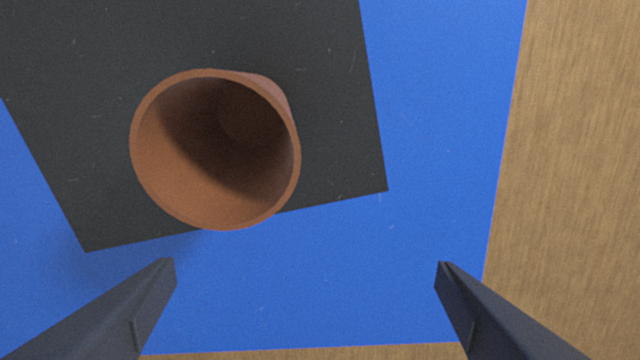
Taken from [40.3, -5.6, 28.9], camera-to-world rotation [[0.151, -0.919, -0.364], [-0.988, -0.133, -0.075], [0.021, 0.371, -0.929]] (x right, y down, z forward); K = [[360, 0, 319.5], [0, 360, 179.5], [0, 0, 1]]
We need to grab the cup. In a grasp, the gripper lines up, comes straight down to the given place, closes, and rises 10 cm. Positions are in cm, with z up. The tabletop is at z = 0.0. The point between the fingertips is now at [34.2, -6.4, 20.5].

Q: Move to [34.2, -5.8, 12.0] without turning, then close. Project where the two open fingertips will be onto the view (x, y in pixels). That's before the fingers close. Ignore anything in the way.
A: [225, 164] and [370, 167]

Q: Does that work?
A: No.
